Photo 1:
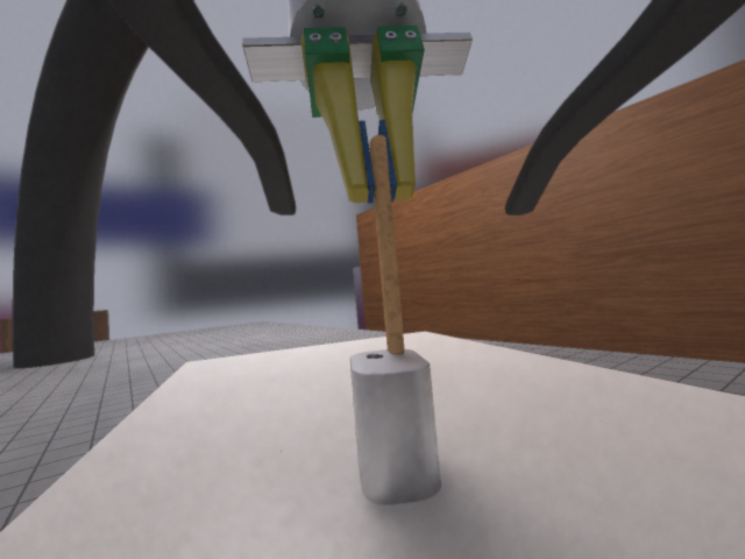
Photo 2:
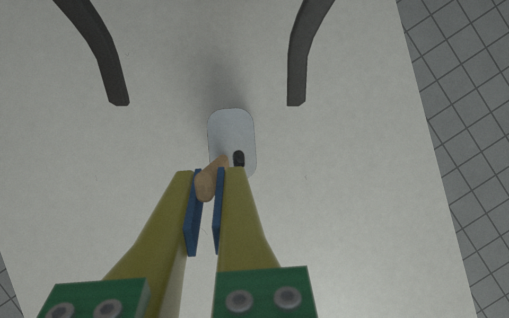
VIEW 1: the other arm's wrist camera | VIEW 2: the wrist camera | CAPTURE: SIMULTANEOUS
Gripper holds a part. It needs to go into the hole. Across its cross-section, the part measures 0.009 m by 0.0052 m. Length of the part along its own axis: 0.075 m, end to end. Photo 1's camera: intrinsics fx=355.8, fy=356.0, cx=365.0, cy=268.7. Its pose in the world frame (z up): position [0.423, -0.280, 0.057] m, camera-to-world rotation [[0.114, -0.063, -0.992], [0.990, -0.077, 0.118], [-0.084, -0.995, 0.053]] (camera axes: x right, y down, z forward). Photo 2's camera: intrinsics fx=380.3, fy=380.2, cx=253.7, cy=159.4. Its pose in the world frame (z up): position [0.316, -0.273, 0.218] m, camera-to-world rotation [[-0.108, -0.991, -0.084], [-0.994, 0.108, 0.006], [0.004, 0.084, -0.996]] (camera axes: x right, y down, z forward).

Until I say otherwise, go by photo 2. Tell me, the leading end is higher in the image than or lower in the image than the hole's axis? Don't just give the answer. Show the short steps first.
Leading end at (223, 163), hole at (238, 159)
Gap along the axis ≈ 0.1 mm
Pushed straight in, it lands at (223, 163)
Its miss has a component of 3.6 px toward the bottom of the picture
Scale that way ≈ 2.06 px/mm
Offset = 3.6 / 2.06 = 1.7 mm
=> Lower
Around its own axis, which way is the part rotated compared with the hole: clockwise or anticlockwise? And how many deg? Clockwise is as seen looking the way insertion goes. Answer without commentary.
4° anticlockwise
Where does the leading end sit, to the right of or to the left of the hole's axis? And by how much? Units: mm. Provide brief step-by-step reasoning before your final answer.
Leading end at (223, 163), hole at (238, 159)
Gap along the axis ≈ 0.1 mm
Pushed straight in, it lands at (223, 163)
Its miss has a component of 15.0 px to the left
Scale that way ≈ 2.06 px/mm
Offset = 15.0 / 2.06 = 7.3 mm
=> 7.3 mm left
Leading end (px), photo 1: (396, 352)
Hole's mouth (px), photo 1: (375, 355)
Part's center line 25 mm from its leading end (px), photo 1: (389, 280)
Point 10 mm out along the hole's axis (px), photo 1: (372, 326)
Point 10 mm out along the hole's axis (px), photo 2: (237, 161)
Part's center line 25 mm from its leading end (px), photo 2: (219, 169)
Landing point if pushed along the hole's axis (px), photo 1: (396, 353)
